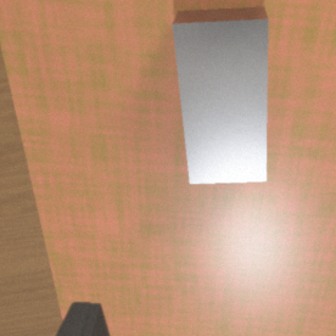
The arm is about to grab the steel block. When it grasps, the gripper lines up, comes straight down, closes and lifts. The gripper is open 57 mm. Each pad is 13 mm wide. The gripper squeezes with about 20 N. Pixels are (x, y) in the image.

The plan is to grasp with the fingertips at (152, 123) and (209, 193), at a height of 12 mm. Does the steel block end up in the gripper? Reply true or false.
false
